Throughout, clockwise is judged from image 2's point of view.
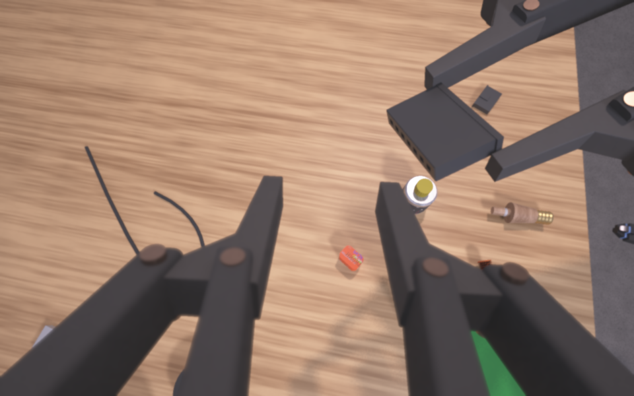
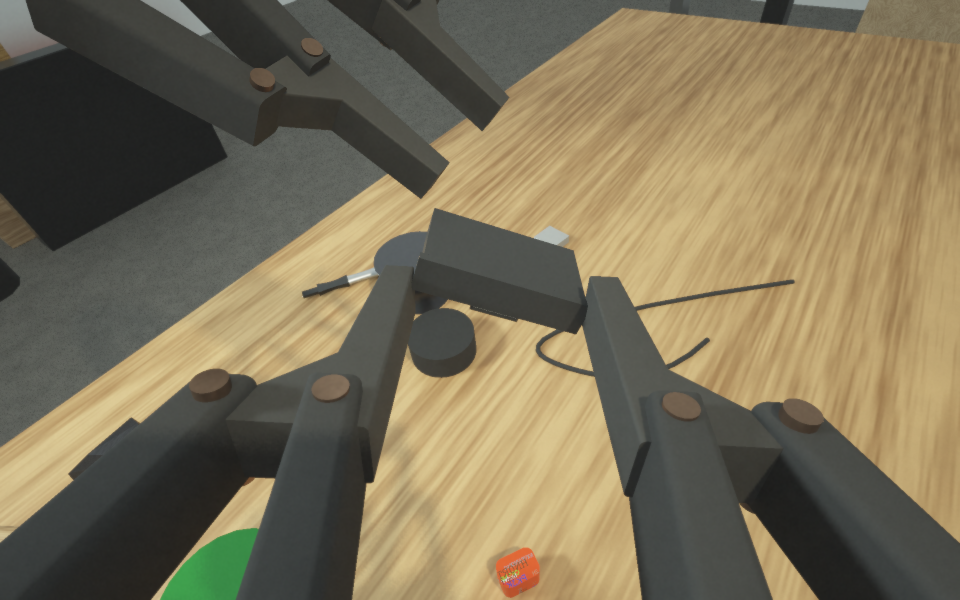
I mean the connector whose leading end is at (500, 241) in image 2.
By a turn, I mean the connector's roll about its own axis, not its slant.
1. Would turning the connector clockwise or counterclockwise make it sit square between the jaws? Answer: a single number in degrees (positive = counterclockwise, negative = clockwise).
+16
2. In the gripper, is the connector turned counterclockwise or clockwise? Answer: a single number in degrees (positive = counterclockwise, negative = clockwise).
-16
